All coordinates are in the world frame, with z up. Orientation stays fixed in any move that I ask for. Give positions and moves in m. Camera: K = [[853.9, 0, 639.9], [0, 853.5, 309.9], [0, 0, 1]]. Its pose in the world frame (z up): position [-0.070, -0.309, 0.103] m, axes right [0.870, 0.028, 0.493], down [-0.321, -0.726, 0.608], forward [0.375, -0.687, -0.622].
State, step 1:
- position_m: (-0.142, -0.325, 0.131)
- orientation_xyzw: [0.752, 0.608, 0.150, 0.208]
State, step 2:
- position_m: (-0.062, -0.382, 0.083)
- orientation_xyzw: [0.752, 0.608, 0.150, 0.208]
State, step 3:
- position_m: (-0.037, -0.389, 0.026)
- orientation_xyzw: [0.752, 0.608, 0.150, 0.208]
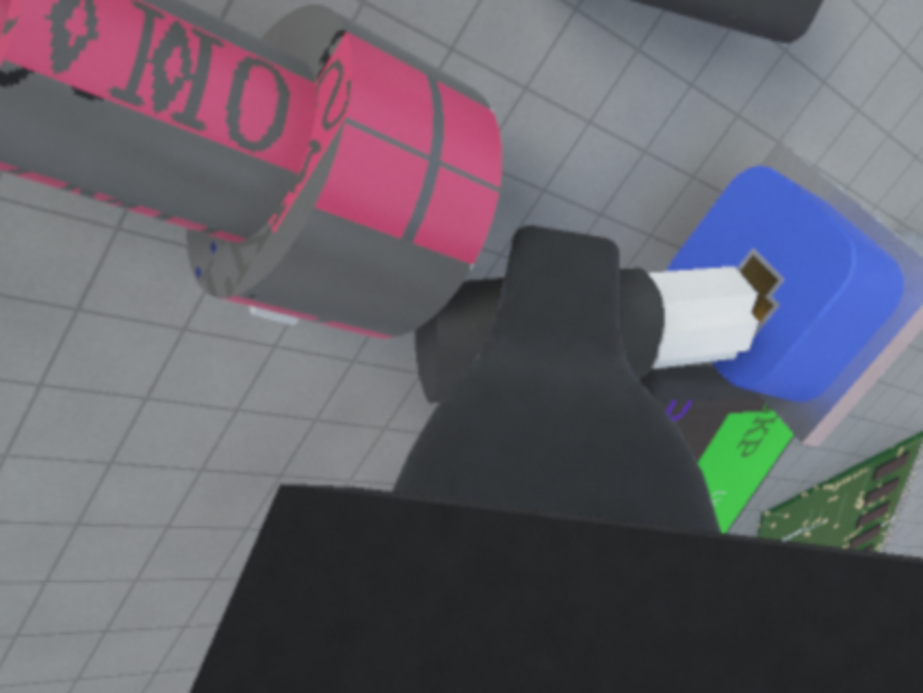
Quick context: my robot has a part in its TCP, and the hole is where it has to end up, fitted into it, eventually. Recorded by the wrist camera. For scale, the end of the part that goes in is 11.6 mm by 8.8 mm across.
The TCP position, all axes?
(-0.037, -0.389, 0.026)
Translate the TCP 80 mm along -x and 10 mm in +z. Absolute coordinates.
(-0.117, -0.389, 0.036)
